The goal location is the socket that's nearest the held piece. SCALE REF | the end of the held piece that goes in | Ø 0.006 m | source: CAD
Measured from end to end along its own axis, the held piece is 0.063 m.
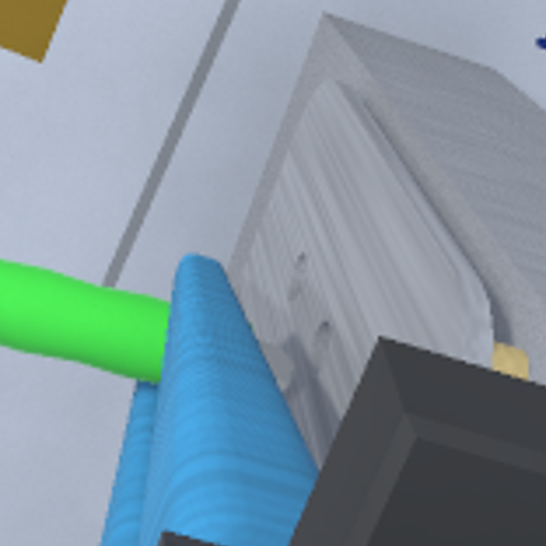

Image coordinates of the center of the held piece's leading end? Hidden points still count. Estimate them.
[286, 373]
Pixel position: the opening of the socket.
[319, 348]
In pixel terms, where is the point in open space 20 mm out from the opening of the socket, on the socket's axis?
[161, 302]
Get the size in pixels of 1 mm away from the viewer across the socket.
2.5
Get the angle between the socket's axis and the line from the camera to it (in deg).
73
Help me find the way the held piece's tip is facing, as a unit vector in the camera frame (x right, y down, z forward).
[0.93, 0.29, 0.22]
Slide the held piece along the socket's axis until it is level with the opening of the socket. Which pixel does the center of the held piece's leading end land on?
[307, 379]
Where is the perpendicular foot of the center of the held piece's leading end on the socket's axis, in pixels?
[298, 342]
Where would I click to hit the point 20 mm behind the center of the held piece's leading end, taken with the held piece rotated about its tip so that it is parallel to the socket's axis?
[127, 328]
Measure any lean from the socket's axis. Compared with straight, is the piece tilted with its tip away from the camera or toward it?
It's tilted with its tip away from the camera.
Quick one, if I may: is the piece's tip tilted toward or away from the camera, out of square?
Away
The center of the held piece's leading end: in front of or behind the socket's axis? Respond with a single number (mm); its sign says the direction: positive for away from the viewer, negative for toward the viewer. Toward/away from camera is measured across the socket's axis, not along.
2
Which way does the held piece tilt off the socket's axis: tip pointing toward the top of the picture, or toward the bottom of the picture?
Up
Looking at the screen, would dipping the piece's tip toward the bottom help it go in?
Yes
